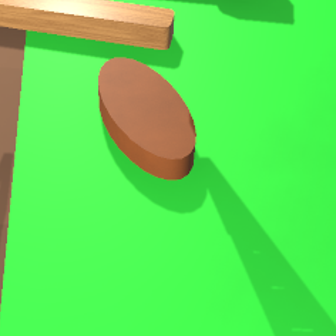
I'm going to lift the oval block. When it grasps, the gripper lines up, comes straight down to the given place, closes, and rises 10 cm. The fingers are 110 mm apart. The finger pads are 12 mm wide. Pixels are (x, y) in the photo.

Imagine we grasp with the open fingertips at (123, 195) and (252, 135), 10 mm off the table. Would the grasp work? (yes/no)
no
